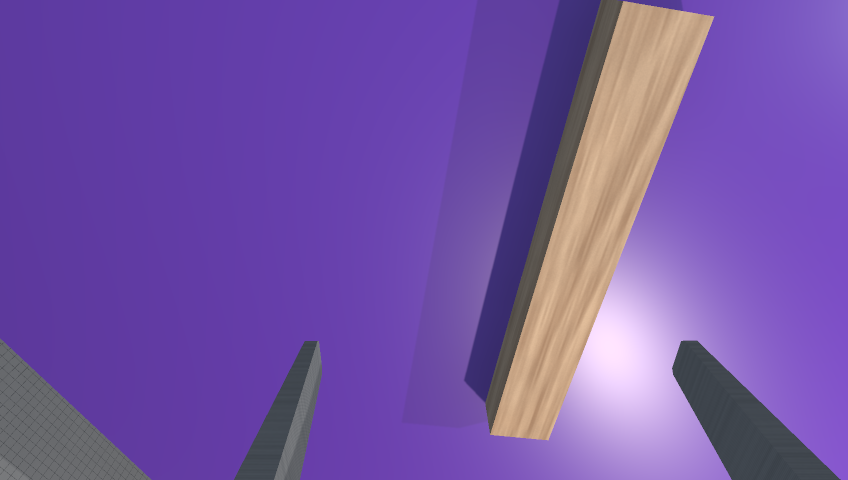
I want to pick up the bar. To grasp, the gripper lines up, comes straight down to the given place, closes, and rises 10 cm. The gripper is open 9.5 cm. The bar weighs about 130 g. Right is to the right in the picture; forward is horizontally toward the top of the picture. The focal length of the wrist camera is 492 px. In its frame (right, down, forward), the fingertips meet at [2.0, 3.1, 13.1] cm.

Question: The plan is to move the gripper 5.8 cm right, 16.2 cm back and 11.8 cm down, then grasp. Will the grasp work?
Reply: No

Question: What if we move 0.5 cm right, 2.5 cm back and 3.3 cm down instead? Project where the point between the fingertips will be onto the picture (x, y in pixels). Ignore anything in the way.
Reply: [494, 346]

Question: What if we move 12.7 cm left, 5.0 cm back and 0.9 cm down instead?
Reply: [98, 456]

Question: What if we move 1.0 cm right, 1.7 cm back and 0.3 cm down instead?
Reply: [529, 393]

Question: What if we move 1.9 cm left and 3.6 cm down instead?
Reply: [425, 280]

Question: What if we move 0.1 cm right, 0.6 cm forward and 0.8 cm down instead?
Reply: [501, 317]

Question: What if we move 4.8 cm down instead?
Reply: [479, 261]

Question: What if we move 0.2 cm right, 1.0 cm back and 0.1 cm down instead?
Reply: [505, 379]

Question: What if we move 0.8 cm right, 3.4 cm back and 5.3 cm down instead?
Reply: [493, 328]
